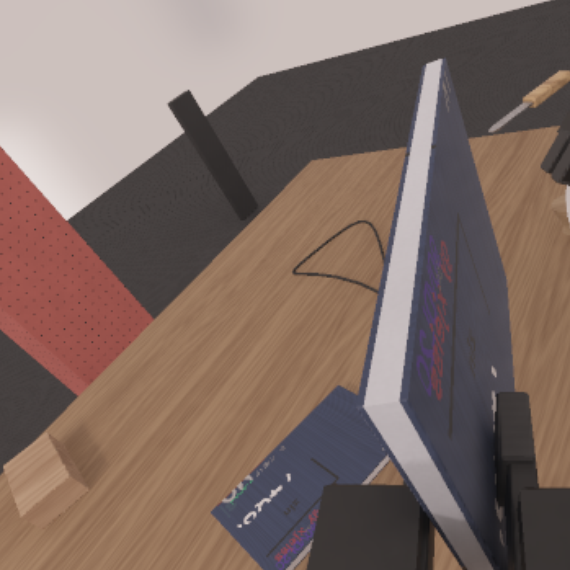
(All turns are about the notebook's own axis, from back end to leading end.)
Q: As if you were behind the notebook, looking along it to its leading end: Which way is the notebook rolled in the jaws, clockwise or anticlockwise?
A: anticlockwise
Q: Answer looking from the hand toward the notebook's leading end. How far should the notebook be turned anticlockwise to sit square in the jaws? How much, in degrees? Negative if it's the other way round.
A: -15
